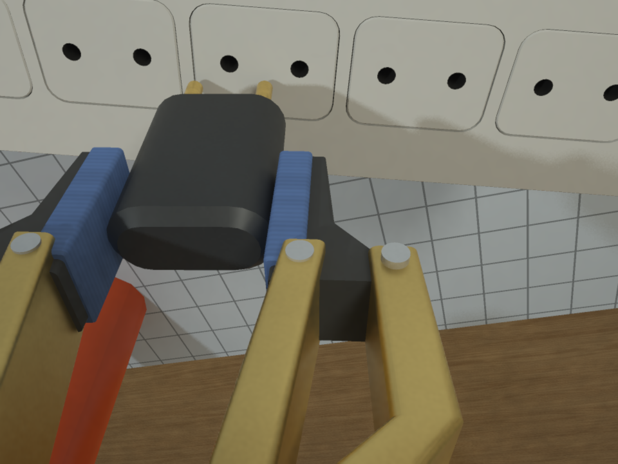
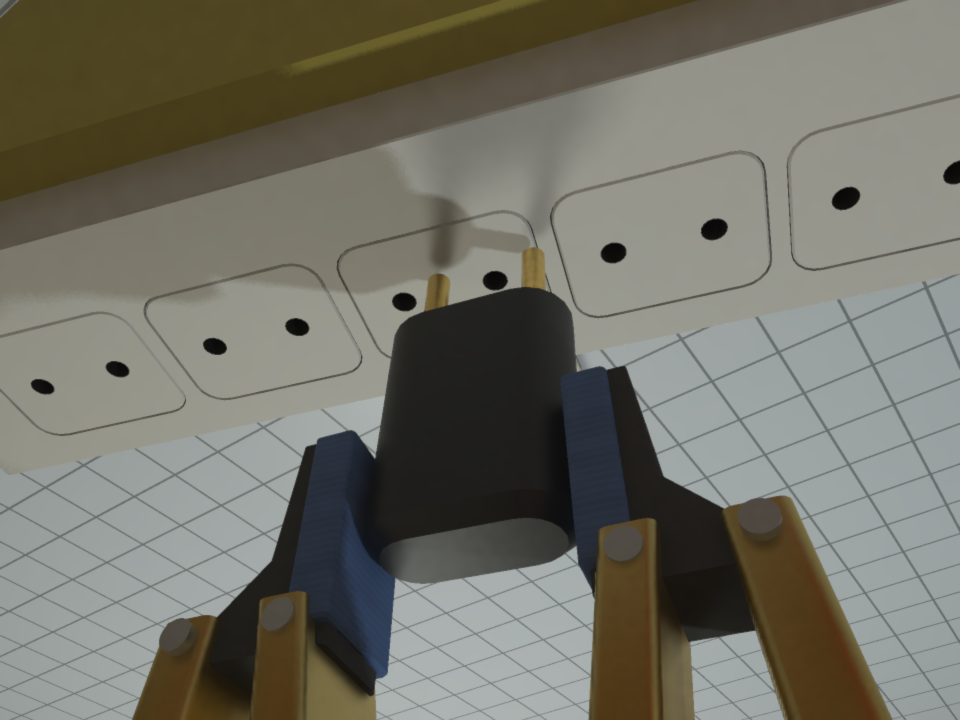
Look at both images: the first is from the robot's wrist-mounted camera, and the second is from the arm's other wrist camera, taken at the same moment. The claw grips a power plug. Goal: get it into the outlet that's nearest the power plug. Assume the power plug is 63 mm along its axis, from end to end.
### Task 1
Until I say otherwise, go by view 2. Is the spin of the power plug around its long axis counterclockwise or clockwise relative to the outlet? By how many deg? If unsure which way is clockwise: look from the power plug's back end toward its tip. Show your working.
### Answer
Across its tip, its midline runs from (429,283) to (543,252)
Matched to the outlet, that would run from (427,280) to (544,255)
So it's rolled about 4° counterclockwise
So: Counterclockwise, 4°
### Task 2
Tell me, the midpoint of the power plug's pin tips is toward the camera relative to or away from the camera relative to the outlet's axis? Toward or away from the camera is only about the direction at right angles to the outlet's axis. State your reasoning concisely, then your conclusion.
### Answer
View 2: tip at (485,268), outlet at (449,291)
View 1: tip at (230,87), outlet at (264,66)
Let g be the gap along the axis, d the offset away from view 2's camera, and s the offset to the right in view 2
s ≈ 6.9 mm
In view 2 it looks -4.8 mm out along the axis: 0.63 g + 0.78 d - 0.03 s = -4.8
In view 1 it looks 7.7 mm out along the axis: 0.44 g - 0.89 d - 0.09 s = 7.7
Solving: g = 2.7 mm, d = -8.0 mm
So: Toward
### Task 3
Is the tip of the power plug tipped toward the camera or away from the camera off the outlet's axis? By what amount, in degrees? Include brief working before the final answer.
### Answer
If it were straight, the power plug would be seen about 37° from end-on
It's seen about 38° from end-on
Its back end leans 38 - 37 = 1° away from the camera, so its tip points toward the camera
So: Toward, 1°
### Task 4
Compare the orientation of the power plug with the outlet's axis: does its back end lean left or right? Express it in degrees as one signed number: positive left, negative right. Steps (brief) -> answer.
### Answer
Tip at (485,268)
50 mm back along its center line: (475,476)
If it were straight, that would be at (487,475)
The difference has a component of 11.2 px left
At about 6.78 px/mm, that's 11.2 / 6.78 = 1.7 mm
Its back end leans asin(1.7 / 50) = 2° that way, so its tip points right
So: 2
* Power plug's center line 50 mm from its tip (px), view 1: (200,204)
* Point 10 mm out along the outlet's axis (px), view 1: (260,84)
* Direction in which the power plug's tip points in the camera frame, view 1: [0.01, -0.68, 0.74]
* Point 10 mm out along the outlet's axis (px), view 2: (447,324)
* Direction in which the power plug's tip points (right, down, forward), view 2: [0.03, -0.69, 0.72]
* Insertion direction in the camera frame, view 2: [0.00, -0.69, 0.72]
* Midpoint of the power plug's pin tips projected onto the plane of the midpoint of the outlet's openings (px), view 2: (485,259)
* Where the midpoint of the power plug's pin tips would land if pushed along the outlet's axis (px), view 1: (231,82)
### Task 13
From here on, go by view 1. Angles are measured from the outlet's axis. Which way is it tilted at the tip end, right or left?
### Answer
left
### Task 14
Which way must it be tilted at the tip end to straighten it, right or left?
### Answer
right
